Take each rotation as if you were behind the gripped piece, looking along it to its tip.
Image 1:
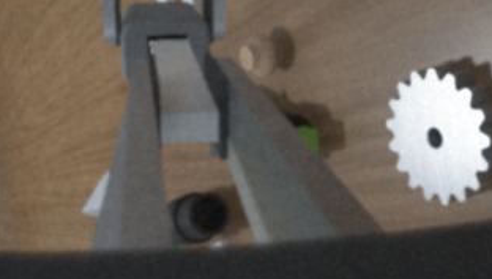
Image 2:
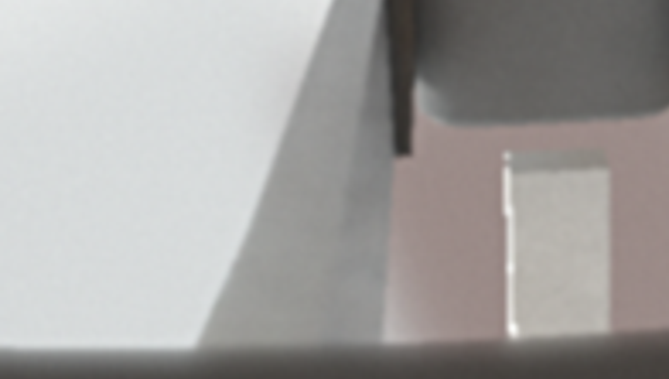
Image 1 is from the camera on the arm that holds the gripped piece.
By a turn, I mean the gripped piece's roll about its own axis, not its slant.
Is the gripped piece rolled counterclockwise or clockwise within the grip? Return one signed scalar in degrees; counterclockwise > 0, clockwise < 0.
0
